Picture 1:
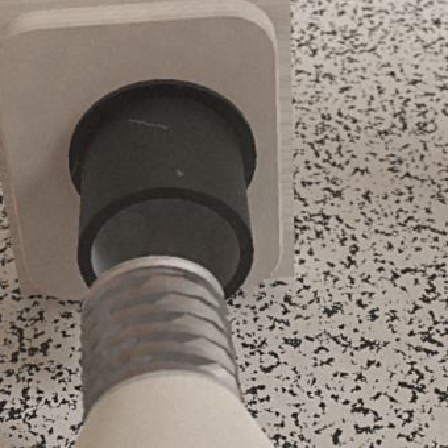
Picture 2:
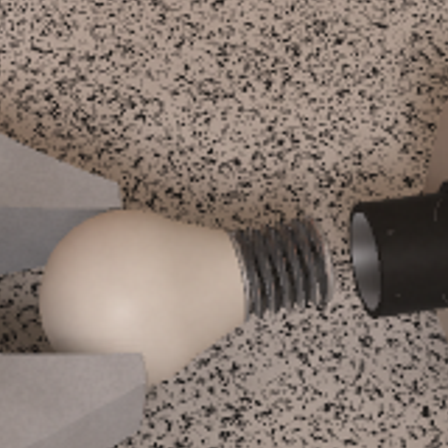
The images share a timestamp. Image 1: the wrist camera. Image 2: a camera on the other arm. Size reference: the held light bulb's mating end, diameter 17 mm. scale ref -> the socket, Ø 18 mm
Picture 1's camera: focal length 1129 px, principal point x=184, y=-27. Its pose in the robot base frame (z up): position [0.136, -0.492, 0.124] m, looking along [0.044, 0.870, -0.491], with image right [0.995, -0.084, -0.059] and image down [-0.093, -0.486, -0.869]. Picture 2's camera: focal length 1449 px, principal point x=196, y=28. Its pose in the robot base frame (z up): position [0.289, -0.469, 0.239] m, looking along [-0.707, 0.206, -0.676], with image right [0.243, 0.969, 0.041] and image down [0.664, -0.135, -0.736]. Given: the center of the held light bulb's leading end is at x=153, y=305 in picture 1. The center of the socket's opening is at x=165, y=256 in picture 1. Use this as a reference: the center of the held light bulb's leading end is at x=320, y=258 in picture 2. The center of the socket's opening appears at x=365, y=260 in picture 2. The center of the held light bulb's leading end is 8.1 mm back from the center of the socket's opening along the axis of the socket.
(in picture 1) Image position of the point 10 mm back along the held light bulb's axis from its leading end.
x=160, y=376
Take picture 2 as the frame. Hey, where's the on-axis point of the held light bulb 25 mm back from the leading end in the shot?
x=189, y=285
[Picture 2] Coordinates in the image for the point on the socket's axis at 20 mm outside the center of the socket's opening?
x=260, y=275
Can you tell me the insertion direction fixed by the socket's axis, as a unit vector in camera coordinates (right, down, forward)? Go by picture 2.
[0.98, -0.10, 0.17]
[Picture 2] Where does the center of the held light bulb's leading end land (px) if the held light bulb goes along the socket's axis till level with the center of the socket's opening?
x=362, y=252
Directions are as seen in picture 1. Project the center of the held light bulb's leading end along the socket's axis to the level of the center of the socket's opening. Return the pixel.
x=152, y=255
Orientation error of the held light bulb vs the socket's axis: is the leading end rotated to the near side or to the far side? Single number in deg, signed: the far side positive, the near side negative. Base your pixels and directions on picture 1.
-1.3
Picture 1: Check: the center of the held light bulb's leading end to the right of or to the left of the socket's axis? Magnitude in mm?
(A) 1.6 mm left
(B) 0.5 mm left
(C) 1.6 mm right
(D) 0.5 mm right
A
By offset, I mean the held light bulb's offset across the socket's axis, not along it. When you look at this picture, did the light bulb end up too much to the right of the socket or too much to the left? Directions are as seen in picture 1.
left
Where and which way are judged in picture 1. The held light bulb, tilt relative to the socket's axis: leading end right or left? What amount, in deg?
3.5 degrees left
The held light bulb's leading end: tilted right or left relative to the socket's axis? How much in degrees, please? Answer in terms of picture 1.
3.5 degrees left
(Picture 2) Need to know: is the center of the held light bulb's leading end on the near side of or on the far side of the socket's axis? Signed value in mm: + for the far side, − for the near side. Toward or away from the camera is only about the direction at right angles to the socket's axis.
0.8
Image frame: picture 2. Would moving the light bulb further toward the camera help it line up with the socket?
Yes
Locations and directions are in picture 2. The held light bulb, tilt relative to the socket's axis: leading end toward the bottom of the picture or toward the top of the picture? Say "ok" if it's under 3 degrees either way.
Up
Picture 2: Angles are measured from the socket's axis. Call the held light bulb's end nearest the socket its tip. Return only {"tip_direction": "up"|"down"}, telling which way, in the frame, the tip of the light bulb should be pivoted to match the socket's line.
{"tip_direction": "down"}
